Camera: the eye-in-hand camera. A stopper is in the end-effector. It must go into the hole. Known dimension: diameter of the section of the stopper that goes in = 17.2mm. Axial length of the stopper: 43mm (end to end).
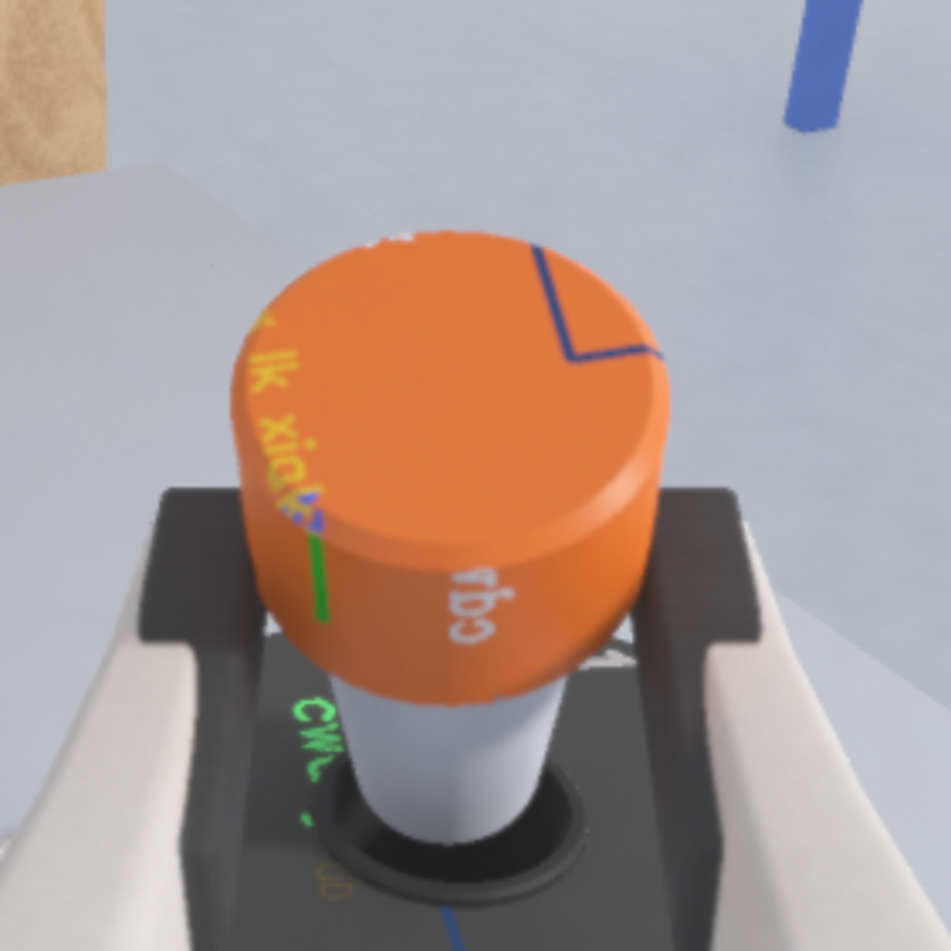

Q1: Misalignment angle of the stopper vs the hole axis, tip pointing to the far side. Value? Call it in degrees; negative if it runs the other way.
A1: 24.0
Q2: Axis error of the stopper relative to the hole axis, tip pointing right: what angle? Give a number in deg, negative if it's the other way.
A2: 2.8
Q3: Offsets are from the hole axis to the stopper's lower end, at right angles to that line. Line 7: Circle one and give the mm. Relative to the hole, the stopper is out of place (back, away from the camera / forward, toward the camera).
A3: Back, away from the camera, 1.2 mm
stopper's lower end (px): (447, 761)
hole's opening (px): (451, 803)
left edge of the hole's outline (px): (330, 789)
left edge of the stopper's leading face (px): (356, 752)
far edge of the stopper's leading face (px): (454, 682)
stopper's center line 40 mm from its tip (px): (449, 411)
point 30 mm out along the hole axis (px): (492, 441)
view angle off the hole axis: 51.6°
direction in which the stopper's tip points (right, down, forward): [0.00, 0.54, 0.84]
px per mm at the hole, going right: 13.6
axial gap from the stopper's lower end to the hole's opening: 2.9 mm
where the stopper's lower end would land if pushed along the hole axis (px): (443, 792)
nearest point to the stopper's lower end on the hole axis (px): (454, 771)
